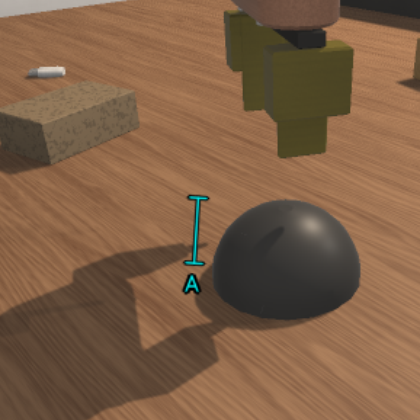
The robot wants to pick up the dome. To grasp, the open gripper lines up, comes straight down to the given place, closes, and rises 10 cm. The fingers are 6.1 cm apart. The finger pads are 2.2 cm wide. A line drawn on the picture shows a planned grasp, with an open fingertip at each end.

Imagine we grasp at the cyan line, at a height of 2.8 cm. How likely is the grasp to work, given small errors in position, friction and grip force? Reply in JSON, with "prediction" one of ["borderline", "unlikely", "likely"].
{"prediction": "unlikely"}
